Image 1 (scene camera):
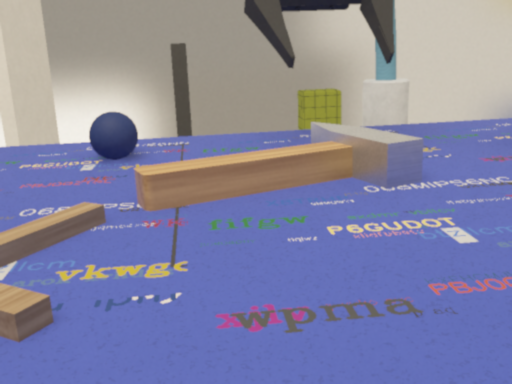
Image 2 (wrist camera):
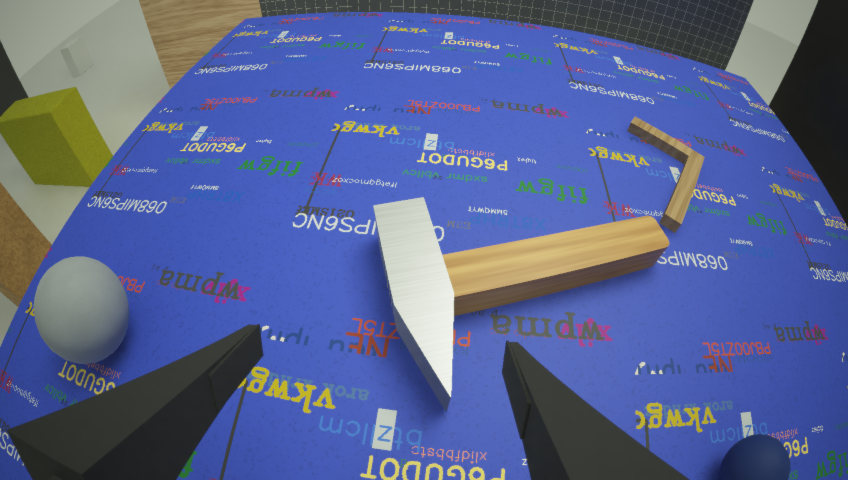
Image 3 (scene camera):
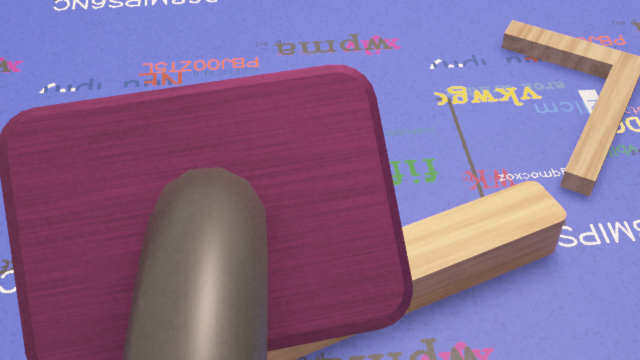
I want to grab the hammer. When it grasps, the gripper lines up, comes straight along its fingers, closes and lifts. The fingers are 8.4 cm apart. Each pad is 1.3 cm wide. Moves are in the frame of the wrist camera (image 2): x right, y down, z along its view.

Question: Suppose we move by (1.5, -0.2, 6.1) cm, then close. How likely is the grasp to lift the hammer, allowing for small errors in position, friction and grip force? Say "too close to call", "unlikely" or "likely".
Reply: unlikely

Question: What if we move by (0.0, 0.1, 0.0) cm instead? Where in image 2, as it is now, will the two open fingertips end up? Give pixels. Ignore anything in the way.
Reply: (261, 342) and (503, 359)

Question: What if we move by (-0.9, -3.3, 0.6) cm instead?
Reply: (242, 245) and (476, 257)

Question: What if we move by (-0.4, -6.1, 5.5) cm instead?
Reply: (296, 186) and (473, 193)

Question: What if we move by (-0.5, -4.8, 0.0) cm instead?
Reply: (245, 204) and (490, 213)
